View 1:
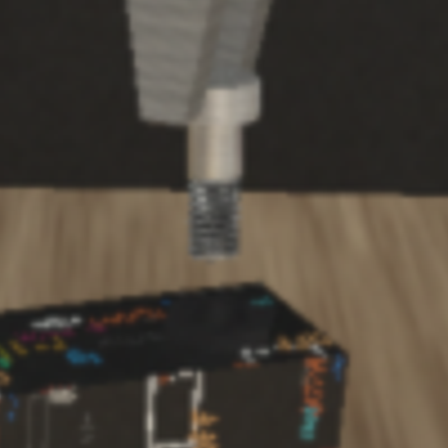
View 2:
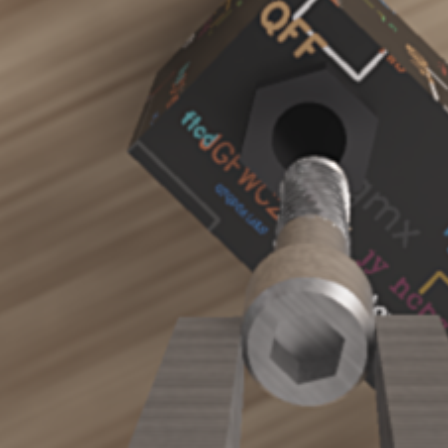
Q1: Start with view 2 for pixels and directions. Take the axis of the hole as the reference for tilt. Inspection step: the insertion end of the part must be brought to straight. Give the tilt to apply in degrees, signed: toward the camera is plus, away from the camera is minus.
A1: -4°
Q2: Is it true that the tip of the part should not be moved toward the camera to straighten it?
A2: Yes
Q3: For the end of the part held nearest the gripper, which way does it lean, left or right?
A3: left
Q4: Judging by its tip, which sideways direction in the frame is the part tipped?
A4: Right
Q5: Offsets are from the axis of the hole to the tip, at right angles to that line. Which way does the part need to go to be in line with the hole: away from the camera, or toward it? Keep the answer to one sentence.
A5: It needs to go toward the camera.
